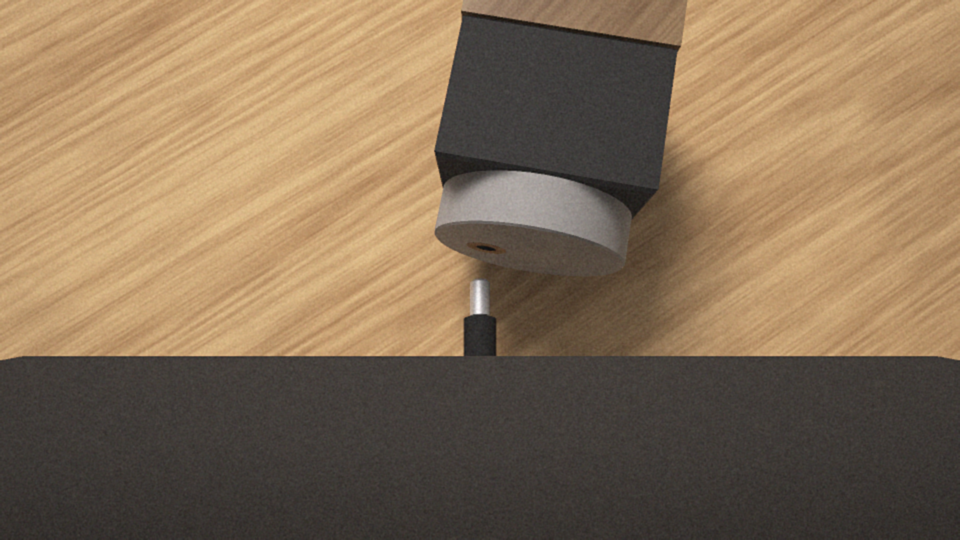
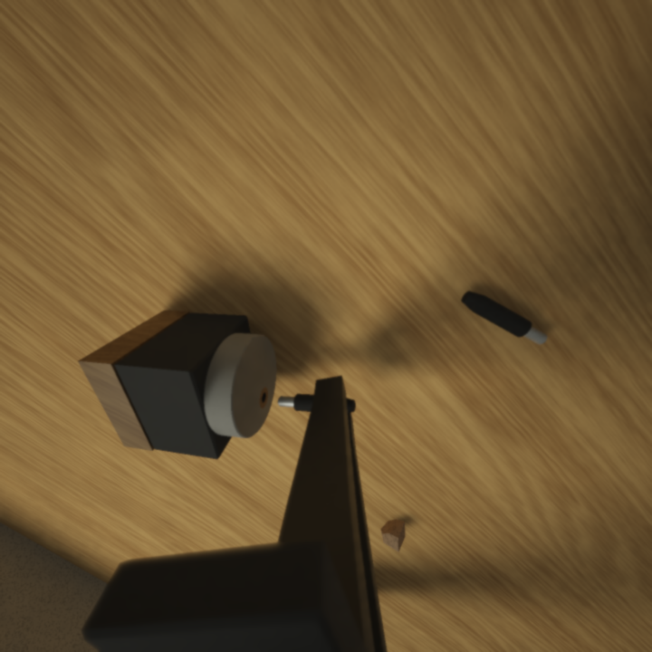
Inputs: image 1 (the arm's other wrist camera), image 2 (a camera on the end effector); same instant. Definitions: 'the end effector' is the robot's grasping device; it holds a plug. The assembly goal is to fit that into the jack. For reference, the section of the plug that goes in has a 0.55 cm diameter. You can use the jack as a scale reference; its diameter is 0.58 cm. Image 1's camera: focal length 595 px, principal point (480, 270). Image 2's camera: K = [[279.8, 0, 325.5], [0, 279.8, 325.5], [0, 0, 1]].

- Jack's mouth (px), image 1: (486, 248)
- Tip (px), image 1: (480, 280)
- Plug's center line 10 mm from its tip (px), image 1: (480, 315)
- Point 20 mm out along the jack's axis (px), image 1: (473, 317)
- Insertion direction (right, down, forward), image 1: [0.18, -0.97, 0.18]
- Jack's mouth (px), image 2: (263, 397)
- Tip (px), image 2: (279, 401)
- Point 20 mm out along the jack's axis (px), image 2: (298, 401)
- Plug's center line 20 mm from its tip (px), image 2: (312, 403)
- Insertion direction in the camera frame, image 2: [-0.98, -0.05, 0.19]
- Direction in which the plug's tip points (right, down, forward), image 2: [-0.92, 0.05, 0.39]
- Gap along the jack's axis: 10 mm
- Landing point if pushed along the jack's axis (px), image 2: (263, 399)
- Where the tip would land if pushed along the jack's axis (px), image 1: (486, 247)
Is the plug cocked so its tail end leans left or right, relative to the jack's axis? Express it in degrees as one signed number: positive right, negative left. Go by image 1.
10
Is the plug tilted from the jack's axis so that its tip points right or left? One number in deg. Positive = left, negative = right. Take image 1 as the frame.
10
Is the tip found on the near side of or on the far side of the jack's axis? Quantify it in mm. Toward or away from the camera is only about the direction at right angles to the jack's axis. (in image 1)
Near side, 1 mm
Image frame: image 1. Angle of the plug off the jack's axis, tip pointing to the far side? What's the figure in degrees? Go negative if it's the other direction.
9
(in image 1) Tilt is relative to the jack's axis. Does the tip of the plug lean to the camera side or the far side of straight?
It leans to the far side, by 9°.
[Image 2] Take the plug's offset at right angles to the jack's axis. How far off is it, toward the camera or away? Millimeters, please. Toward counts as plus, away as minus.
+1 mm
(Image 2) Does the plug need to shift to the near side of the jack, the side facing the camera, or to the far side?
far
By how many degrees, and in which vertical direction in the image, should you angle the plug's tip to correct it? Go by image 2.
2° up
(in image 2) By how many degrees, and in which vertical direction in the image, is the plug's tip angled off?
2° down
